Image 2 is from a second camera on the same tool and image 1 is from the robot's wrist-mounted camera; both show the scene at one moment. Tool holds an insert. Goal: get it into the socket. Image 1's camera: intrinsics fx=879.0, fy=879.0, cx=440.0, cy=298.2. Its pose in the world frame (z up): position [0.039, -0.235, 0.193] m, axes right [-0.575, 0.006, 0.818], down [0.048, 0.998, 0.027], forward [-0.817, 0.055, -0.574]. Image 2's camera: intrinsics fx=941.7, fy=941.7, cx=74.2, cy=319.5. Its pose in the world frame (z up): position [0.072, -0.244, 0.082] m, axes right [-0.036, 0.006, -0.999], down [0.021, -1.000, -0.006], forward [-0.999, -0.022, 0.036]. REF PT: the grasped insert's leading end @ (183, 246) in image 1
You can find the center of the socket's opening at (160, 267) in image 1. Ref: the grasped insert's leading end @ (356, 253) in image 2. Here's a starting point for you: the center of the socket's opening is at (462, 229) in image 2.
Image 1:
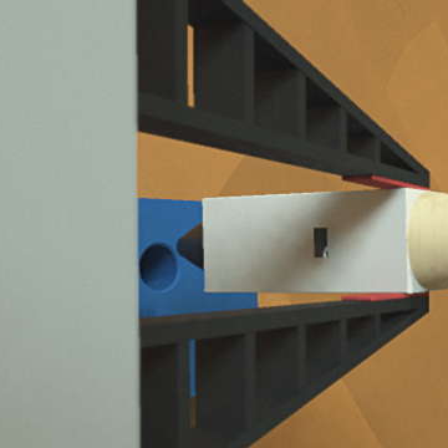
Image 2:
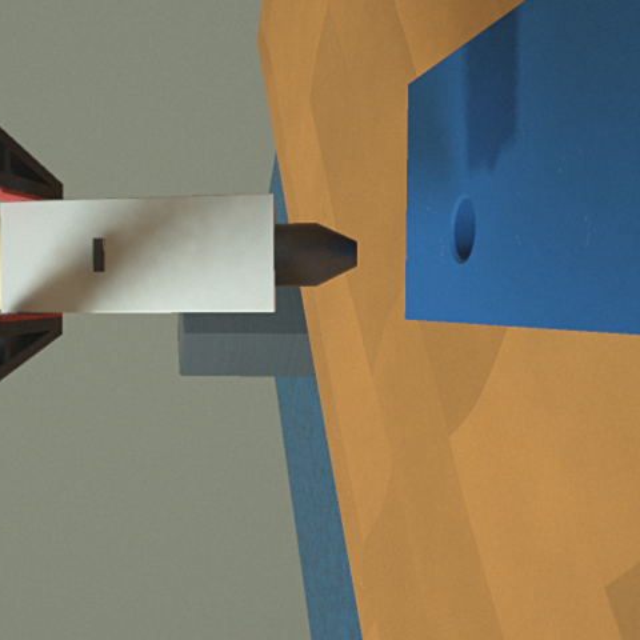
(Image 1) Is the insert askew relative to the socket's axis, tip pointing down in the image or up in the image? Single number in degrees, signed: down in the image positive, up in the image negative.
1

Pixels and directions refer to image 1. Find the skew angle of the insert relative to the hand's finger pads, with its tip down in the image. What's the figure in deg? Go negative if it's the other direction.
1

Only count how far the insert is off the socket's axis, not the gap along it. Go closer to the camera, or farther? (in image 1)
Farther.

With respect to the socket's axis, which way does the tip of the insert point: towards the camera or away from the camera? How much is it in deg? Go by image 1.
Towards, 11°

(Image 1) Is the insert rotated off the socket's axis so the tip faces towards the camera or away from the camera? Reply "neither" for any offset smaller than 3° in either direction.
Towards
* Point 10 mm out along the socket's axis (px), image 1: (188, 268)
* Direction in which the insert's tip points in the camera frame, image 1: [-0.91, -0.01, 0.41]
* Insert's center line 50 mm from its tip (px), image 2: (54, 258)
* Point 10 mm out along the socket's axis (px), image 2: (402, 229)
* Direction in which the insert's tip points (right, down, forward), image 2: [0.97, 0.00, -0.23]
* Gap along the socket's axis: 20.1 mm
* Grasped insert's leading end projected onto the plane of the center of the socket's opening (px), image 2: (483, 254)
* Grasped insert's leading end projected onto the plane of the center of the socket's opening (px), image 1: (124, 247)

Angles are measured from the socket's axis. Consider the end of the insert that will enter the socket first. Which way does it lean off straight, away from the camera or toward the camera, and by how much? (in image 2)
Toward the camera, 11°
